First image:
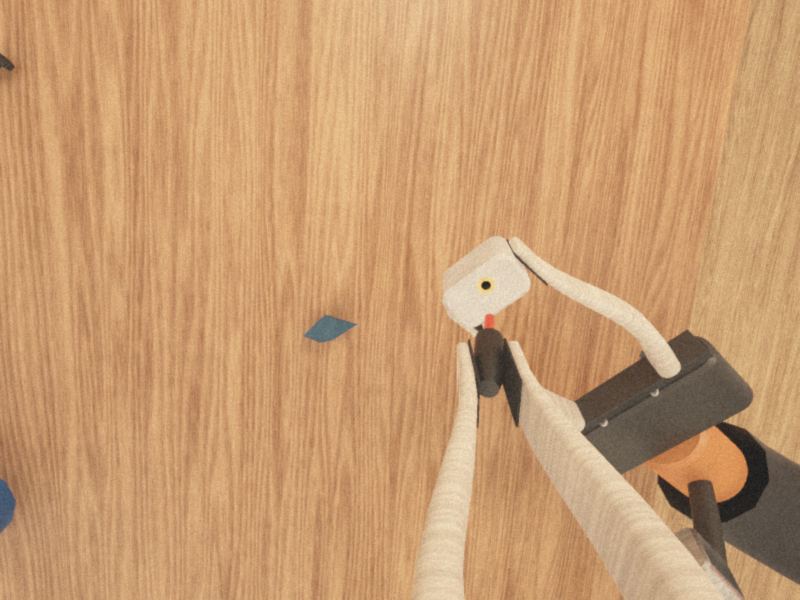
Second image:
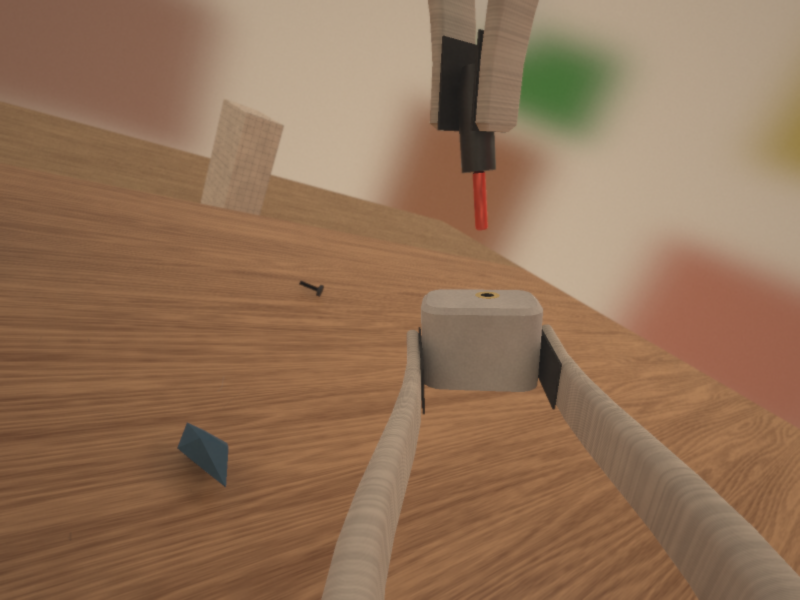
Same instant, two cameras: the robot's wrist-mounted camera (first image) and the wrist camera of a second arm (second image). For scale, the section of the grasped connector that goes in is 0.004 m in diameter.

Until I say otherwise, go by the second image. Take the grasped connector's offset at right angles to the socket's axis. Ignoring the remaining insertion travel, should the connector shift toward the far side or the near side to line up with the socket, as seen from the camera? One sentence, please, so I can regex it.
It should shift toward the far side.

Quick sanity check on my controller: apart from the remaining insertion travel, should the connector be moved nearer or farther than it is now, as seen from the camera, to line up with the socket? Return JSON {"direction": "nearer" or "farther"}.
{"direction": "farther"}

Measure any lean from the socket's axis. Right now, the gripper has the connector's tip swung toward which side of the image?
Right

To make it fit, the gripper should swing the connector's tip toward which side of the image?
Left

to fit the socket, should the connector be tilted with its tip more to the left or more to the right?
left

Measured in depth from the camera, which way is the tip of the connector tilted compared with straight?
Toward the camera

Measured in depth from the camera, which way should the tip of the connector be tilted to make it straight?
Away from the camera

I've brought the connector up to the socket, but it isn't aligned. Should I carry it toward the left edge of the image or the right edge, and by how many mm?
The right edge, 2.5 mm
